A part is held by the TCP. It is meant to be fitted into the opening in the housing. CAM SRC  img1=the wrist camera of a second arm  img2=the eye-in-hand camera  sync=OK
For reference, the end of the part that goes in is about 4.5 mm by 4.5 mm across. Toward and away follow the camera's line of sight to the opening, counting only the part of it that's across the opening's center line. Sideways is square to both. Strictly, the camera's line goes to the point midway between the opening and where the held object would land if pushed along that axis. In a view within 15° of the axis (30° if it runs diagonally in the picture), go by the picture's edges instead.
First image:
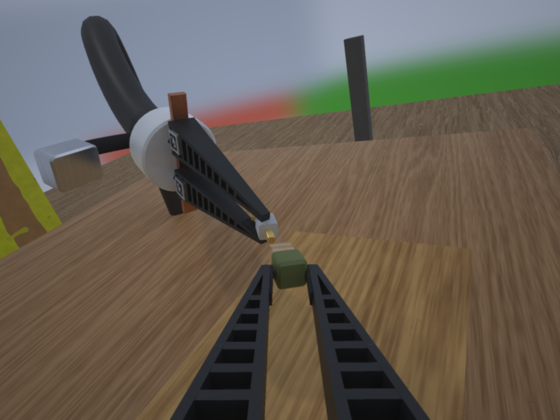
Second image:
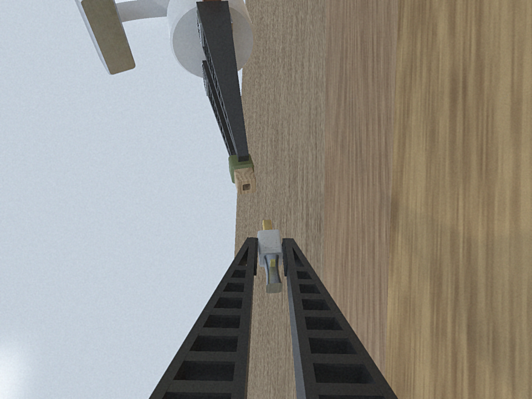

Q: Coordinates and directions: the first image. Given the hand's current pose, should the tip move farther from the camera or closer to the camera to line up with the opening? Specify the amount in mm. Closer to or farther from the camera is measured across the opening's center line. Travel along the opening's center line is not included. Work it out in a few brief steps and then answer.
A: The first image: tip at [271, 240], opening at [279, 252]
The second image: tip at [266, 222], opening at [246, 187]
Let g be the gap along the axis, d the offset away from the first image's camera, and s the offset to the right in the first image
s ≈ -0.7 mm
In the first image it looks 8.5 mm out along the axis: 0.5 g - 0.87 d = 8.5
In the second image it looks 20.5 mm out along the axis: 0.69 g + 0.42 d + 0.58 s = 20.5
Solving: g = 26.9 mm, d = 5.7 mm
=> Closer, 5.7 mm

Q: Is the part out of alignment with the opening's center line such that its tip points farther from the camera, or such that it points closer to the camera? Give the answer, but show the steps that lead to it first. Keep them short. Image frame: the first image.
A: Tip at [271, 240]
20 mm back along its center line: [265, 223]
If it were straight, that would be at [264, 227]
The difference has a component of 3.5 px closer to the camera
At about 1.41 px/mm, that's 3.5 / 1.41 = 2.5 mm
Its rear end leans asin(2.5 / 20) = 7° that way, so its tip points farther from the camera
=> Farther

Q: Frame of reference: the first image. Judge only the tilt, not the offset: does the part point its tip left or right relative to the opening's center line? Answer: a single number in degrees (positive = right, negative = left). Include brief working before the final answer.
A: Tip at [271, 240]
20 mm back along its center line: [265, 223]
If it were straight, that would be at [264, 227]
The difference has a component of 2.7 px right
At about 1.55 px/mm, that's 2.7 / 1.55 = 1.7 mm
Its rear end leans asin(1.7 / 20) = 5° that way, so its tip points left
=> -5
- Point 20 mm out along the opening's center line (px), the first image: [270, 236]
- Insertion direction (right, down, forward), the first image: [0.25, 0.32, -0.91]
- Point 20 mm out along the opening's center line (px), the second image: [254, 212]
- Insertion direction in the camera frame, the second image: [-0.24, -0.69, 0.68]
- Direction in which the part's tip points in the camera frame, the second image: [-0.09, -0.73, 0.68]
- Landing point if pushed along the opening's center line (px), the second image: [255, 188]
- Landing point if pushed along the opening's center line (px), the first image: [283, 261]
